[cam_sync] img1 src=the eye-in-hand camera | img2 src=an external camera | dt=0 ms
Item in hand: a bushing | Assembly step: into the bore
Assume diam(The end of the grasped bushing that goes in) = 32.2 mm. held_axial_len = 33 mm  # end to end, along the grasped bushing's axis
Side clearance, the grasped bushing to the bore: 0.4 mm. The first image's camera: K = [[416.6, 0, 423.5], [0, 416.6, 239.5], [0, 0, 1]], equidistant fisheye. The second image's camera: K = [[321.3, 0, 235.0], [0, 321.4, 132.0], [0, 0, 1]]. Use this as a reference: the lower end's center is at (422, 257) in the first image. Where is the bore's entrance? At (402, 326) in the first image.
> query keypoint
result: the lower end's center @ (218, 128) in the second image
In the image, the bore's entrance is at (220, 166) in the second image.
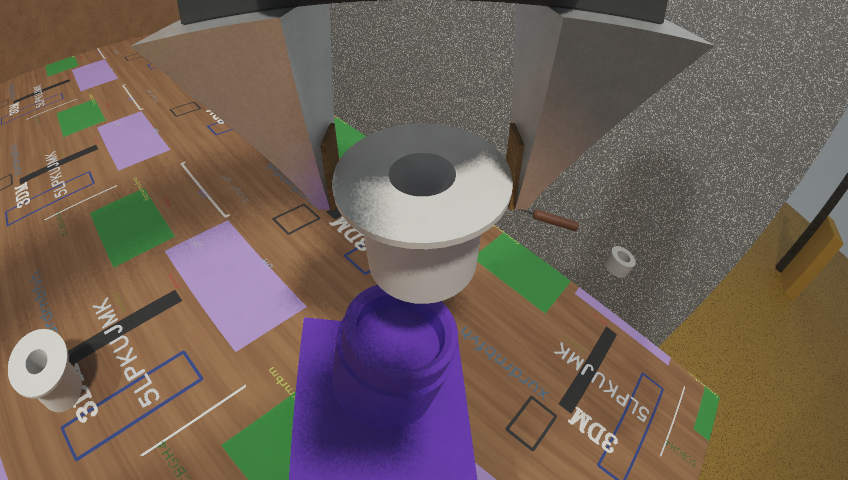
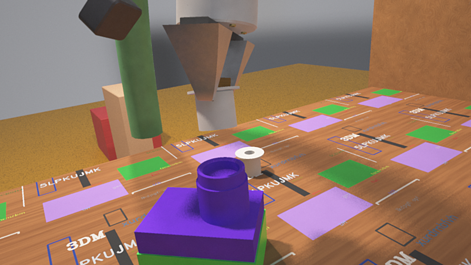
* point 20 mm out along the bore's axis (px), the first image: (413, 292)
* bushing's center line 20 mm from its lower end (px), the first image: (422, 210)
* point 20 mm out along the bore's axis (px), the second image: (218, 145)
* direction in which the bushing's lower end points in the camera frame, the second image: [0.12, 0.99, 0.10]
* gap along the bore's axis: 36 mm
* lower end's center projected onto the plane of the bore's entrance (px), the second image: (221, 166)
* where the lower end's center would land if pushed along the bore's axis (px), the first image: (400, 324)
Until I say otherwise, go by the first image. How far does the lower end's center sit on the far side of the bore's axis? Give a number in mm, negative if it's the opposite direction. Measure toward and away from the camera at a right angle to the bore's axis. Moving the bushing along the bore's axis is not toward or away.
1
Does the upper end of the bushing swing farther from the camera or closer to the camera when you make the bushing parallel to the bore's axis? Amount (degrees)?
9 deg farther
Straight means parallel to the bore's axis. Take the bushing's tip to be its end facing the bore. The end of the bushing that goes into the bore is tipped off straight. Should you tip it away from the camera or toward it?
toward
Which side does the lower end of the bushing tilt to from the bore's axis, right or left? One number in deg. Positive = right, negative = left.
11
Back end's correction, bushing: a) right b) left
a
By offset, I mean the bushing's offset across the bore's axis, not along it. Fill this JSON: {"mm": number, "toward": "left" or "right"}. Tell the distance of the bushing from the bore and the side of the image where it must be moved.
{"mm": 1, "toward": "right"}
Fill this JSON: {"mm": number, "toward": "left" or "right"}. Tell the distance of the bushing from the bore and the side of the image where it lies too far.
{"mm": 1, "toward": "left"}
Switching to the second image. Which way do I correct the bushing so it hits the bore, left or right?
left
